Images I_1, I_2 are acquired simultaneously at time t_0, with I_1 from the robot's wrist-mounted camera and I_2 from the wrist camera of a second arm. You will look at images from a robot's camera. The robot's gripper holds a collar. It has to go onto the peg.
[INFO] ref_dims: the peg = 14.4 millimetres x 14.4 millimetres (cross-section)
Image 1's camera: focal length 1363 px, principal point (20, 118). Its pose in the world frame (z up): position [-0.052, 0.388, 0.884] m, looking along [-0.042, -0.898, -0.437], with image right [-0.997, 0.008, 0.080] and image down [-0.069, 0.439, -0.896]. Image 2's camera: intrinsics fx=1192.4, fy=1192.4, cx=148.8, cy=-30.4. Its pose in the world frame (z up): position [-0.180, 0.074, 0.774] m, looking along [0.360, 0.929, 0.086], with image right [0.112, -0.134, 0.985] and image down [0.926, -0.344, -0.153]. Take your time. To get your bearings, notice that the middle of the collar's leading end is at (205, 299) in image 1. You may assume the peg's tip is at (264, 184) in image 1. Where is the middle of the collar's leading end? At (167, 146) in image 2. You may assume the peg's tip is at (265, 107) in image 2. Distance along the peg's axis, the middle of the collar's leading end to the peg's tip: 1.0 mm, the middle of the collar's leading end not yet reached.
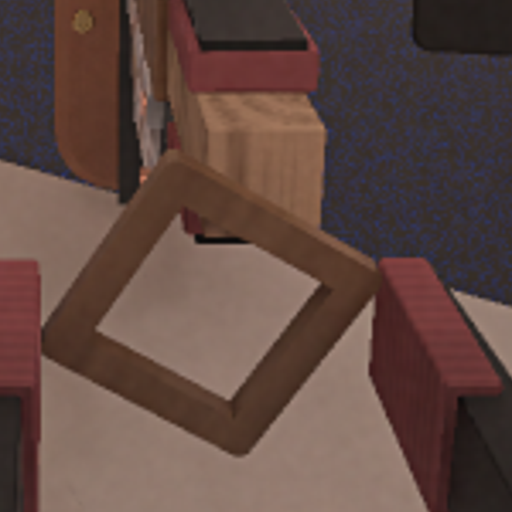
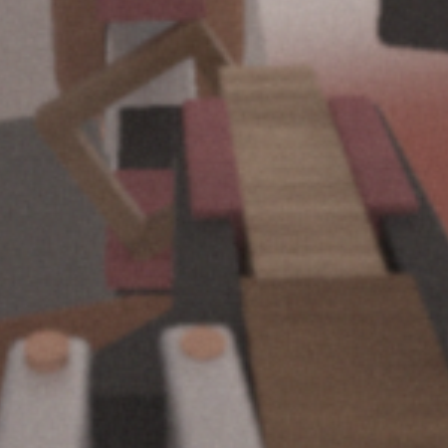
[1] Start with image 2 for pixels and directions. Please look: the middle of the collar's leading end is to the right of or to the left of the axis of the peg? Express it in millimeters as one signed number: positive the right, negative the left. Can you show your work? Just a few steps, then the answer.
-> Leading end at (167, 146), peg at (265, 107)
Gap along the axis ≈ 1.0 mm
Pushed straight on, it lands at (168, 149)
Its miss has a component of 102.2 px to the left
Scale that way ≈ 6.31 px/mm
Offset = 102.2 / 6.31 = 16.2 mm
=> -16.2
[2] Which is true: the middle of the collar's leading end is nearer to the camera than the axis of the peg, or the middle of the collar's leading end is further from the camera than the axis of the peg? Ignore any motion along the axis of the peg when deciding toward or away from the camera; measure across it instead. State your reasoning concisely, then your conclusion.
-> Image 2: leading end at (167, 146), peg at (265, 107)
Image 1: leading end at (205, 299), peg at (264, 184)
Let g be the gap along the axis, d the offset away from image 2's camera, and s the offset to the right in image 2
s ≈ -16.2 mm
In image 2 it looks -2.5 mm out along the axis: 0.44 g - 0.89 d - 0.09 s = -2.5
In image 1 it looks -12.2 mm across the axis (right is positive): -0.87 d + 0.49 s = -12.2
Solving: g = 0.9 mm, d = 4.9 mm
=> further
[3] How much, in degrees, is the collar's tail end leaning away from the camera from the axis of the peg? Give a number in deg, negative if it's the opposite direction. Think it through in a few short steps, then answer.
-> Leading end at (167, 146)
10 mm back along its center line: (163, 118)
If it were straight, that would be at (166, 118)
The difference has a component of 0.4 px nearer to the camera
At about 5.39 px/mm, that's 0.4 / 5.39 = 0.1 mm
Its tail end leans asin(0.1 / 10) = 1° that way, so its leading end points further from the camera
=> -1
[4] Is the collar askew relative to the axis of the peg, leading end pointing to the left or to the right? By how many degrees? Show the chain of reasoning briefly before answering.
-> Leading end at (167, 146)
10 mm back along its center line: (163, 118)
If it were straight, that would be at (166, 118)
The difference has a component of 2.4 px to the left
At about 5.94 px/mm, that's 2.4 / 5.94 = 0.4 mm
Its tail end leans asin(0.4 / 10) = 2° that way, so its leading end points to the right
=> right, 2 deg
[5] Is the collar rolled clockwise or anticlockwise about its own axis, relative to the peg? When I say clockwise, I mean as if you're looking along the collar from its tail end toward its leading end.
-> clockwise
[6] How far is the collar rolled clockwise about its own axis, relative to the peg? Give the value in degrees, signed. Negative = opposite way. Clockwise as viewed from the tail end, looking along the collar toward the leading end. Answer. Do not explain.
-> 32
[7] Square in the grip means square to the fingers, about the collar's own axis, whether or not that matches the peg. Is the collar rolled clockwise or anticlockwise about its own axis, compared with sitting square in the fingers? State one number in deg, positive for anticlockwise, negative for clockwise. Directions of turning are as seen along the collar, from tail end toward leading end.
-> -32
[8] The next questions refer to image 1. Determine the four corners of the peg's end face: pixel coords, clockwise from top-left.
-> (208, 130), (325, 130), (319, 237), (204, 237)
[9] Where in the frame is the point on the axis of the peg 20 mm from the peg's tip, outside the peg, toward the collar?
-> (290, 251)
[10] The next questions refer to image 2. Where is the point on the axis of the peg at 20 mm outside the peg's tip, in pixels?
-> (253, 57)
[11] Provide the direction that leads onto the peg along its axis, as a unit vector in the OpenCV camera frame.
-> [0.01, 0.32, -0.95]
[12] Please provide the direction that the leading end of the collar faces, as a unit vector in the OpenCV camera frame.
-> [0.05, 0.32, -0.94]
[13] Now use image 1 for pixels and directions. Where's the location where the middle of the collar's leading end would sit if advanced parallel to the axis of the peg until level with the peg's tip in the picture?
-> (204, 296)
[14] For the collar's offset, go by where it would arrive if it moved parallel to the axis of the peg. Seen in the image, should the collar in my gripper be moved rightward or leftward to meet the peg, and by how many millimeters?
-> Rightward, 11.2 mm
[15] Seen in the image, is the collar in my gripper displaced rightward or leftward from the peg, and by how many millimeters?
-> Leftward, 11.2 mm
